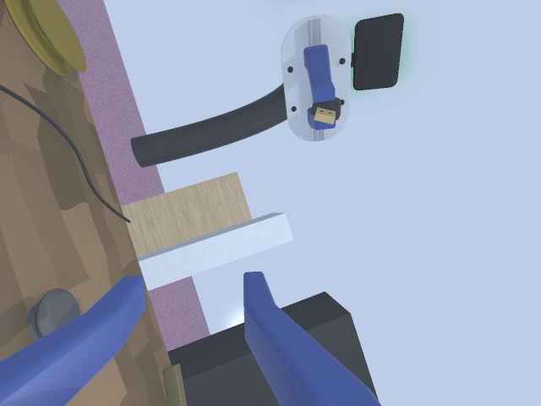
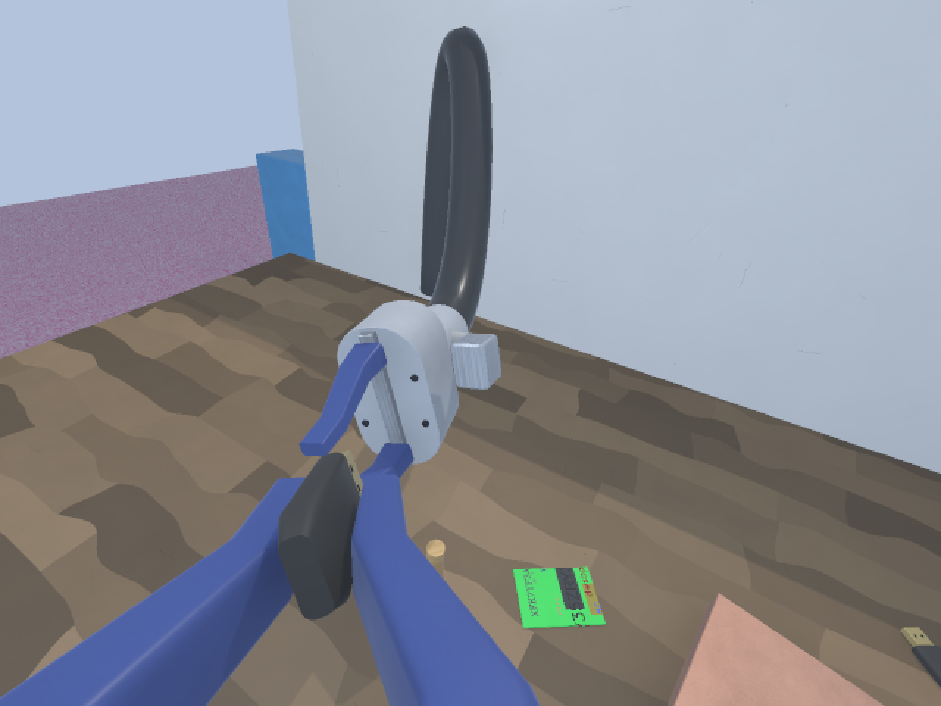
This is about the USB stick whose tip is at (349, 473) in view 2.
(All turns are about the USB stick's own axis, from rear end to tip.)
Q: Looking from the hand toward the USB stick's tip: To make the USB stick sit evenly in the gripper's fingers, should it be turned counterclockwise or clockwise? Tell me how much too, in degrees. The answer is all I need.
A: 18° clockwise
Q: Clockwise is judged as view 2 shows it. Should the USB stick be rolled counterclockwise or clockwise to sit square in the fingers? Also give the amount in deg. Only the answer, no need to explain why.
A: 18° clockwise
